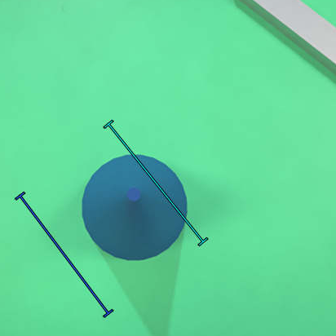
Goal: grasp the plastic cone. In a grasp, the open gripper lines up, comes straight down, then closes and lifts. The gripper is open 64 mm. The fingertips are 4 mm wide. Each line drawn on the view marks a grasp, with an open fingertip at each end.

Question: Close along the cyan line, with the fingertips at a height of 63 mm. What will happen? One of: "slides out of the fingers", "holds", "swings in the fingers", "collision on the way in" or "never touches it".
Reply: never touches it
